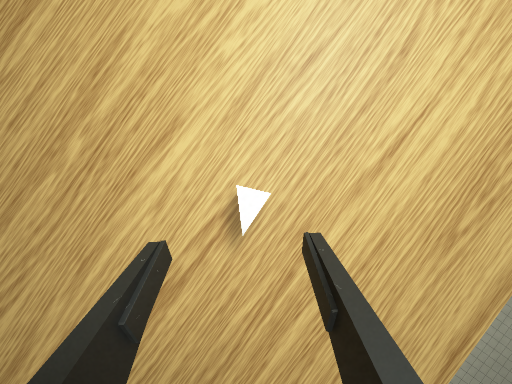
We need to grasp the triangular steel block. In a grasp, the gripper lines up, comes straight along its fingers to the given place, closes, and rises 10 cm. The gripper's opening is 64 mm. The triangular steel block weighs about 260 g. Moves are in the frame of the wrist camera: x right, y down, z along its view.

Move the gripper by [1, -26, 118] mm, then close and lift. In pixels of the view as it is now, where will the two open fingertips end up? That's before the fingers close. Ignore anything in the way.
[218, 193] and [278, 190]

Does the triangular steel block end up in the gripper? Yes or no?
Yes

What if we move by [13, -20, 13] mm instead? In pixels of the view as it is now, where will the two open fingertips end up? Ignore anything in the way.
[203, 205] and [319, 198]

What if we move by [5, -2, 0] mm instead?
[179, 244] and [312, 237]
